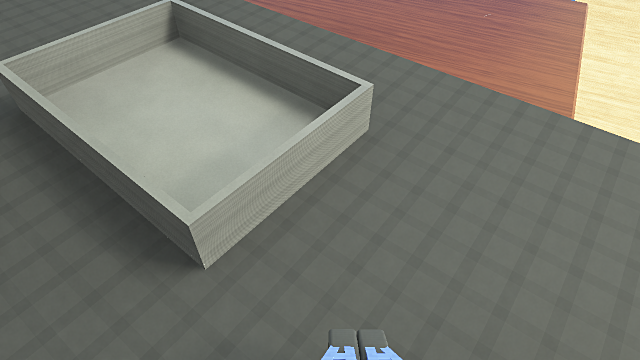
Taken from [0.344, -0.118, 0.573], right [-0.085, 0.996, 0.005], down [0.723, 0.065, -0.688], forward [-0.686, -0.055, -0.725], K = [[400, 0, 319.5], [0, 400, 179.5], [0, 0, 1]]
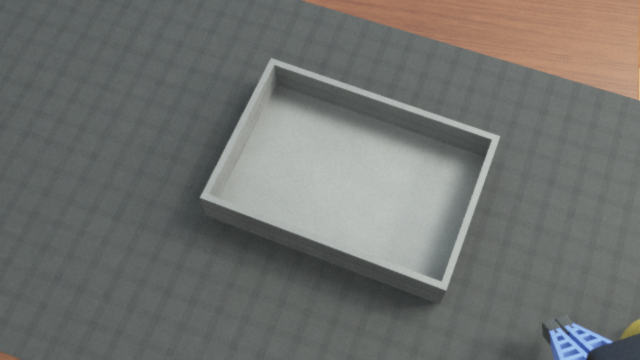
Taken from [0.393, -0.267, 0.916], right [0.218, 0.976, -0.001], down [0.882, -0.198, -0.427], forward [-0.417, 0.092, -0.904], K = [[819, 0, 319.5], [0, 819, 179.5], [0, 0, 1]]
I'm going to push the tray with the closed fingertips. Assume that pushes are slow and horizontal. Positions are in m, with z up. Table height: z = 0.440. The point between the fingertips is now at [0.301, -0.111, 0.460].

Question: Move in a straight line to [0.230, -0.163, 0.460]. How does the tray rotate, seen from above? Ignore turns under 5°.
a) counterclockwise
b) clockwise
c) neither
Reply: c

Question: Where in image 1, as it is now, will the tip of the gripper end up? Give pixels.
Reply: [230, 158]

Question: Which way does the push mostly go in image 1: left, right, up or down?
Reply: up

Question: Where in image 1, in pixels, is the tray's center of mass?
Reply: [186, 106]

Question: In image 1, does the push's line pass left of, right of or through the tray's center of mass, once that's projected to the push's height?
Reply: Through it

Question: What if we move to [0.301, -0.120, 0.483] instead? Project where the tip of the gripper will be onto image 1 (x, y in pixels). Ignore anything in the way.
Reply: [325, 305]
